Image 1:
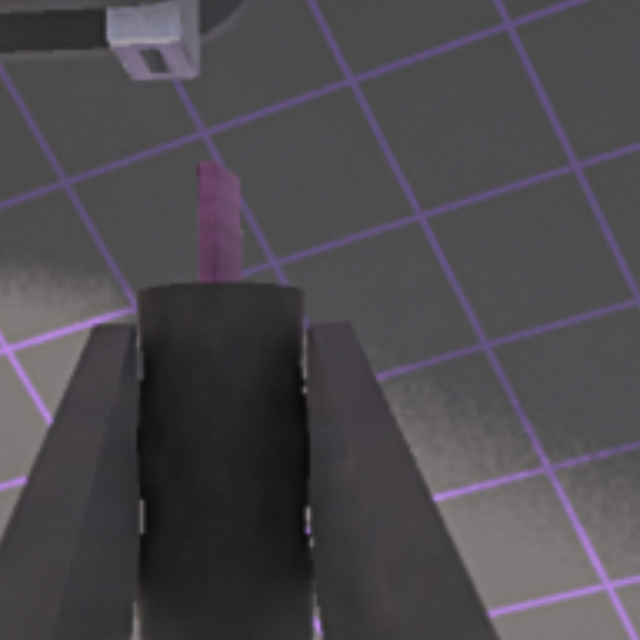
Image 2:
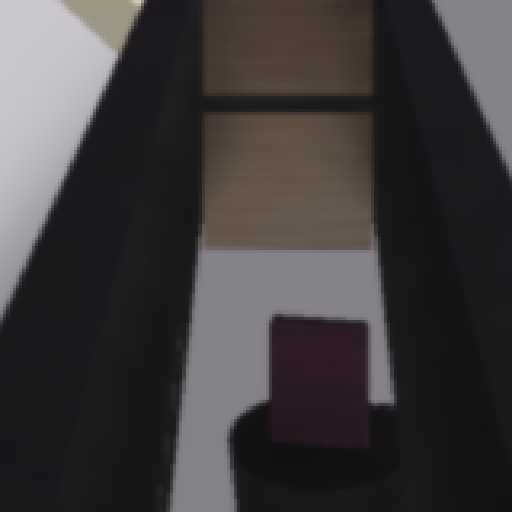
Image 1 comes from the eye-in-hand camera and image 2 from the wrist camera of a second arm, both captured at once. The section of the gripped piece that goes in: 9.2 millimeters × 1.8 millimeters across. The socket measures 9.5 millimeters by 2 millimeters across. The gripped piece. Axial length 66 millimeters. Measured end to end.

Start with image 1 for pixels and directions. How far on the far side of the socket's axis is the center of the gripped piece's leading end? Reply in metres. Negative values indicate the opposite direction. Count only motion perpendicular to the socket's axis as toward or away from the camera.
-0.0036
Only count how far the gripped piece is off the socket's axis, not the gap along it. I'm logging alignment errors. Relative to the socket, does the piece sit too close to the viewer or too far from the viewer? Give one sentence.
It sits too close to the viewer.
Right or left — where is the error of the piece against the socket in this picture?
Right
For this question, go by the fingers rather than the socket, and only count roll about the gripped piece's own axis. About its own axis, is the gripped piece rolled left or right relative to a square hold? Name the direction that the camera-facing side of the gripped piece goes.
left
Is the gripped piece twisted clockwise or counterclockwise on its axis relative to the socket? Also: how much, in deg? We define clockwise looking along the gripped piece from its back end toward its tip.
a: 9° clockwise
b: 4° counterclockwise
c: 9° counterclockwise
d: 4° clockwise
c
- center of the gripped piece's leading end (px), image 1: (219, 170)
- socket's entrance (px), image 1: (155, 61)
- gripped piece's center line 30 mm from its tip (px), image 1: (224, 523)
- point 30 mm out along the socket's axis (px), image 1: (156, 390)
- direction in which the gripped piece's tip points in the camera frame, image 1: [-0.01, -0.94, 0.34]
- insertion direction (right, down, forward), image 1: [-0.01, -0.94, 0.34]
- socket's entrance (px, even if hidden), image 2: (287, 233)
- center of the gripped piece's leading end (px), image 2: (319, 322)
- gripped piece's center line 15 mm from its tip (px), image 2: (319, 482)
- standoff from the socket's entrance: 0.0111 m
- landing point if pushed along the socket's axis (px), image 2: (319, 201)
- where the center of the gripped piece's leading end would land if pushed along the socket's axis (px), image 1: (217, 51)
